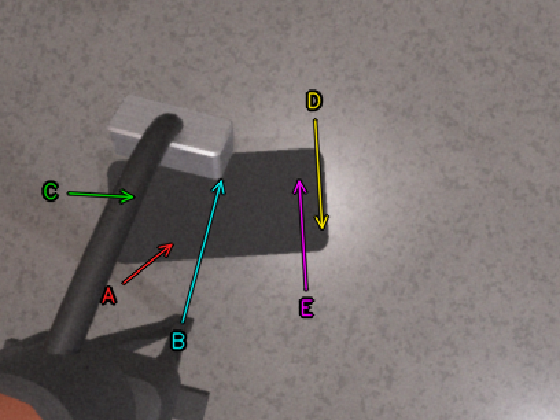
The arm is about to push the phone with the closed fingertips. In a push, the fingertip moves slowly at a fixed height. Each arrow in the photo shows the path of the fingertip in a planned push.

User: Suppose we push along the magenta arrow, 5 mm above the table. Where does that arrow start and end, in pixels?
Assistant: From [306, 289] to [299, 181]

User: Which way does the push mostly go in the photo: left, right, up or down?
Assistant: up

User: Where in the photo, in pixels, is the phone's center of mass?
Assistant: [219, 205]

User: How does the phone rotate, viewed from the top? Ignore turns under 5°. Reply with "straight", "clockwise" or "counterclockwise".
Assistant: counterclockwise
